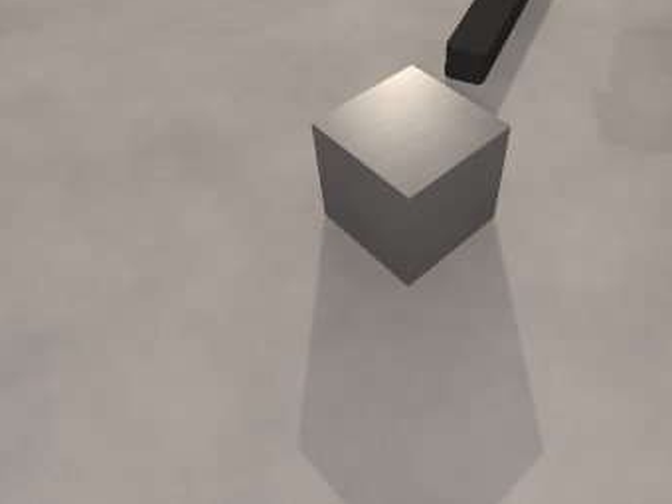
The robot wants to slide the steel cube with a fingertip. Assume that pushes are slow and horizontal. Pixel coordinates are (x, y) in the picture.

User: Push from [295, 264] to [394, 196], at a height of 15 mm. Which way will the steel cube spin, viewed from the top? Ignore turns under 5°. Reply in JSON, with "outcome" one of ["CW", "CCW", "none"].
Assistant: {"outcome": "none"}
